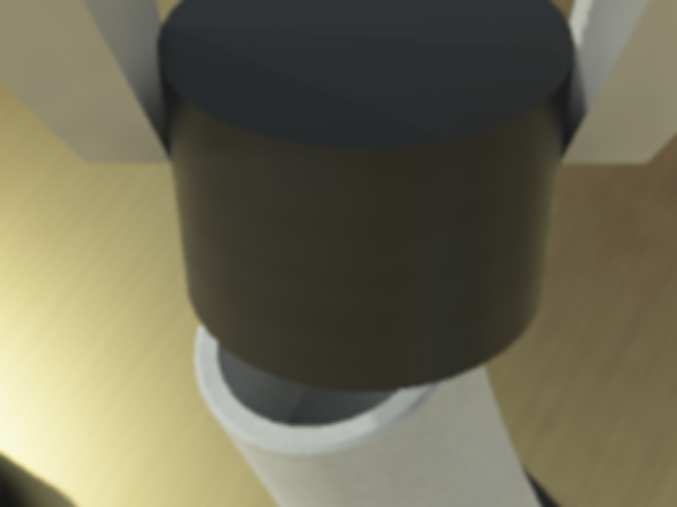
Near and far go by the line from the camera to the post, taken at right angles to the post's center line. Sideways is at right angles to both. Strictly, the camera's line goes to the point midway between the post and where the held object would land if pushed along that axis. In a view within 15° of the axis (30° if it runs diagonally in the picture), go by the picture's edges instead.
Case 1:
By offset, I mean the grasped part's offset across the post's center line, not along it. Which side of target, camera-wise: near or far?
Near.

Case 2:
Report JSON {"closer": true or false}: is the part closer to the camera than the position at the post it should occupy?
{"closer": true}

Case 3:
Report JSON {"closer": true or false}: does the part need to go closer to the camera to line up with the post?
{"closer": false}

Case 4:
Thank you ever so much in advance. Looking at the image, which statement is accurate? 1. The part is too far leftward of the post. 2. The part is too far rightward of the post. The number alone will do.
2

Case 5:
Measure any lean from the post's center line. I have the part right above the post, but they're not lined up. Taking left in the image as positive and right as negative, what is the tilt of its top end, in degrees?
-18°

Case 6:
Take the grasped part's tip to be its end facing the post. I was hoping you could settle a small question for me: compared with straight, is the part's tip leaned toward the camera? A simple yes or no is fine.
Yes

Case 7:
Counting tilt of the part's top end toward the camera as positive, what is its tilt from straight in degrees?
-9°

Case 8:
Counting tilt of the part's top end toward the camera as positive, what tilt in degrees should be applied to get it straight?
9°
